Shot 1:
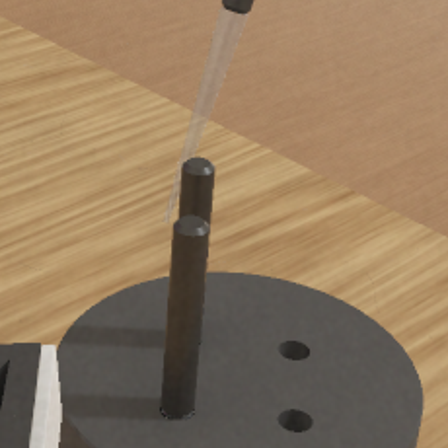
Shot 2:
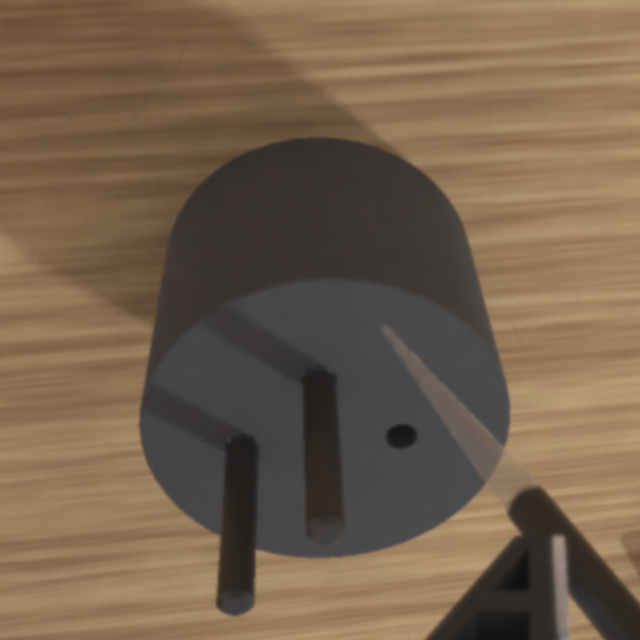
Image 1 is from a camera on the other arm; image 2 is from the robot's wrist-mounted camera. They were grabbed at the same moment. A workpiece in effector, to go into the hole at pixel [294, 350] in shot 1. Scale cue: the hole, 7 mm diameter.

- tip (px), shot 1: (165, 222)
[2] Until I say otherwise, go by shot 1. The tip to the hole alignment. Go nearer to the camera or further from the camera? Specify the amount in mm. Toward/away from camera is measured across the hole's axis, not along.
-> 23.8 mm nearer
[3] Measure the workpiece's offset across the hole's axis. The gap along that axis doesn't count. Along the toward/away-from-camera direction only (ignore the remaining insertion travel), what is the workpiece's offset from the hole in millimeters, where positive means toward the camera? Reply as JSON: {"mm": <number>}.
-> {"mm": -23.8}
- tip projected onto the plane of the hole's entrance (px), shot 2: (378, 284)
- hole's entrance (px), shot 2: (401, 436)
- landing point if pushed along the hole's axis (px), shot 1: (161, 276)
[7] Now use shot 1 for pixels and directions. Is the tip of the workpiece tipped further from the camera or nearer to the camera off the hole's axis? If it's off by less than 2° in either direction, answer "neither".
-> nearer
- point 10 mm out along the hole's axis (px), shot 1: (298, 311)
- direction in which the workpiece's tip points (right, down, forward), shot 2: [-0.49, -0.55, 0.68]
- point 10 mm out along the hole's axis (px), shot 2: (405, 468)
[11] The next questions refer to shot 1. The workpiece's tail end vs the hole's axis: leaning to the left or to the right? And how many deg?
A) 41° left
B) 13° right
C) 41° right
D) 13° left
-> B
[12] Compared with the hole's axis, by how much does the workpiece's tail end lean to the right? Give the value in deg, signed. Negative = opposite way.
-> +13
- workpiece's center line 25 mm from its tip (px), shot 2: (447, 406)
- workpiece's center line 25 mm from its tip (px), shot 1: (199, 118)
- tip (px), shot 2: (384, 328)
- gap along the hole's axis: 14.5 mm
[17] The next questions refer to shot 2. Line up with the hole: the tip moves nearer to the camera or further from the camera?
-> further
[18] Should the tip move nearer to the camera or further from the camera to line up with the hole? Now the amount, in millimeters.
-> 38.9 mm further
